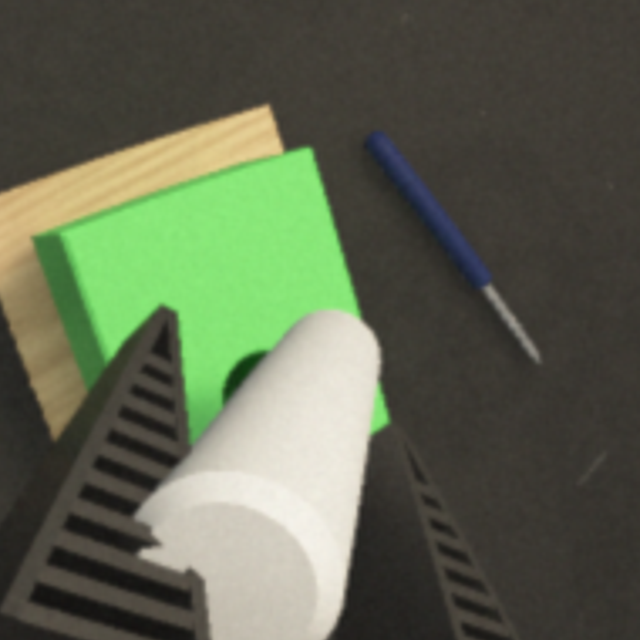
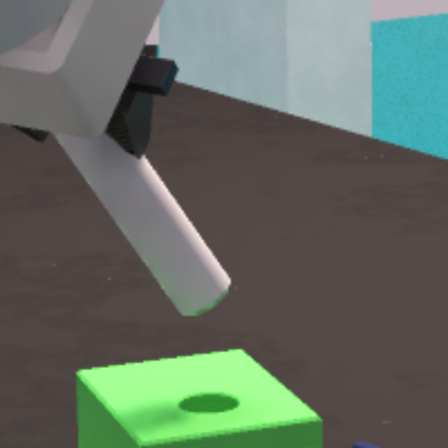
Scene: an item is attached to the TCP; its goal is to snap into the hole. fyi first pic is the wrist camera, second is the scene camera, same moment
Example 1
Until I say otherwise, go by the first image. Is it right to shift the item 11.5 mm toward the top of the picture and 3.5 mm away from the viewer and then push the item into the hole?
Not yet. That move goes the wrong way. Tilt the item's rear end 13° toward the top of the picture and 30° away from the viewer, pivoting on its tip. Move the item 11.5 mm toward the bottom of the picture and 3.5 mm away from the viewer. Then push it straight in.
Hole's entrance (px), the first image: (264, 394)
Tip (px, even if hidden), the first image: (329, 358)
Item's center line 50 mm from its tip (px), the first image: (299, 424)
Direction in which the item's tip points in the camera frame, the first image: [0.15, -0.27, 0.95]
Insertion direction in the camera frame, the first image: [-0.40, -0.20, 0.89]
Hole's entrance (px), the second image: (208, 402)
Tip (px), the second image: (208, 301)
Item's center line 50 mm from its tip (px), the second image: (122, 178)
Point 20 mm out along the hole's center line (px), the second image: (207, 343)
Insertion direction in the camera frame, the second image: [0.00, 0.97, 0.23]
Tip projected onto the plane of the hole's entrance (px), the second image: (210, 390)
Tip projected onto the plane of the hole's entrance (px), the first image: (266, 341)

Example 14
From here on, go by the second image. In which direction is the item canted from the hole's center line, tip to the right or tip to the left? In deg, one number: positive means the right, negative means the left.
32

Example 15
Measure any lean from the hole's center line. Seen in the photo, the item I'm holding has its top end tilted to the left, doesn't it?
Yes
